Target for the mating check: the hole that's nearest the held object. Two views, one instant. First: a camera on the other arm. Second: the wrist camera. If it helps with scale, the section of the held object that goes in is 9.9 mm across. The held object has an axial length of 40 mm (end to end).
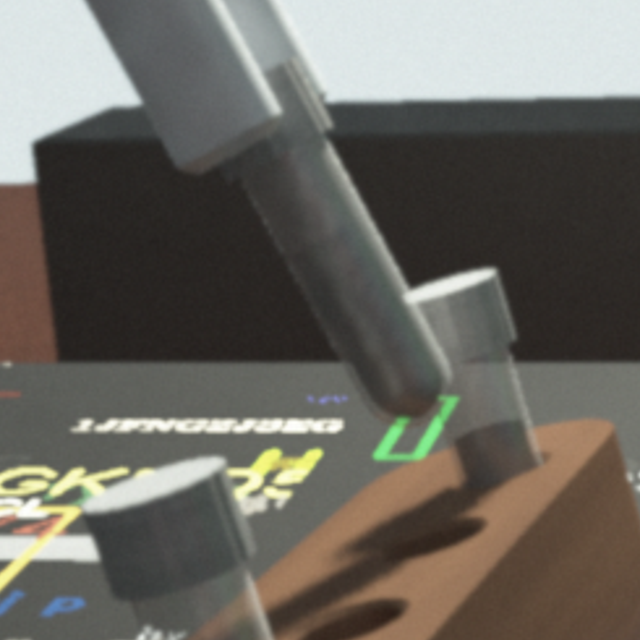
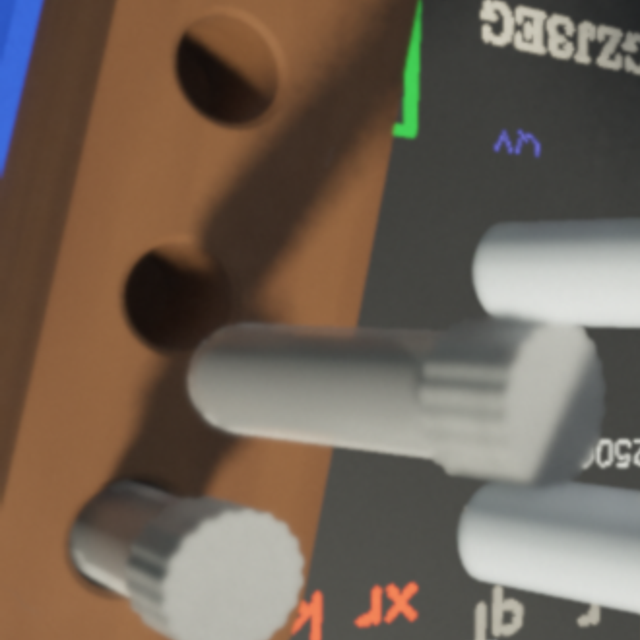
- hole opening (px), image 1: (431, 539)
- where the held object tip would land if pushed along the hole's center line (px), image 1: (456, 516)
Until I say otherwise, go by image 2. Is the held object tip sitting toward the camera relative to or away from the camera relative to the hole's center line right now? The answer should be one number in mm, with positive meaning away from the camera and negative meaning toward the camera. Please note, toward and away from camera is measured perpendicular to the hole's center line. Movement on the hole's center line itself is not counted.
-1.2
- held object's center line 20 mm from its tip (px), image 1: (336, 256)
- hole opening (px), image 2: (183, 297)
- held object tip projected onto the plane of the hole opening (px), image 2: (164, 367)
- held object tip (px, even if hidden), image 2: (213, 375)
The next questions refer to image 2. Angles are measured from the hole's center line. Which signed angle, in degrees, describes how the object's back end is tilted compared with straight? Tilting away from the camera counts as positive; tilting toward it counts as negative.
+11°
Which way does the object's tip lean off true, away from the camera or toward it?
Toward
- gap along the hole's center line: 11.1 mm
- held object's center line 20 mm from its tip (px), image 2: (365, 388)
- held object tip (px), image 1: (426, 420)
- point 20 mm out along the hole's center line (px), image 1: (374, 360)
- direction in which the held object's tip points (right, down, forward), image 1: [0.47, 0.85, 0.24]
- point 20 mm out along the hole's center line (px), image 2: (279, 300)
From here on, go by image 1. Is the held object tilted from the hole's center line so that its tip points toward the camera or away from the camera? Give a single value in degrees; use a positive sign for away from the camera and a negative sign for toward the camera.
-2
